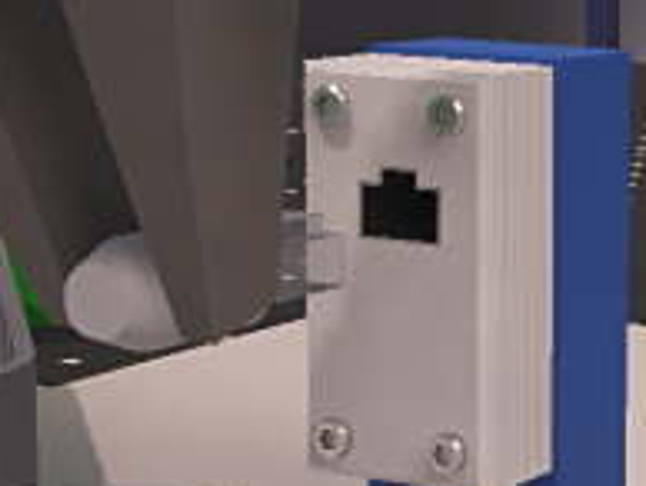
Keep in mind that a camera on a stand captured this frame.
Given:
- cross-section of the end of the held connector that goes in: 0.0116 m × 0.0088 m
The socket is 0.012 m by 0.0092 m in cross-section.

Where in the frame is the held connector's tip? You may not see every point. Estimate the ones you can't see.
(308, 255)
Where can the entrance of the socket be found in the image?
(399, 213)
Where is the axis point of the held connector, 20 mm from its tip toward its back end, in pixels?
(201, 278)
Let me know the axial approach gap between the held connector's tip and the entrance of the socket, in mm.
19.0
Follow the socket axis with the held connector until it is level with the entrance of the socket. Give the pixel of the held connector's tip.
(399, 235)
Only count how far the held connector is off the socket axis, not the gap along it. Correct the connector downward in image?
No
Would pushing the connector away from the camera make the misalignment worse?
Yes
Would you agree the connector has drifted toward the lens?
No
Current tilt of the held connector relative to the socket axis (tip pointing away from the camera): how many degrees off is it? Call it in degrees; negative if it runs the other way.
0
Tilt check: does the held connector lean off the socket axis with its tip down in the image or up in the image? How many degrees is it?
0°
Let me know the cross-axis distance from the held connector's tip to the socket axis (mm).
3.0
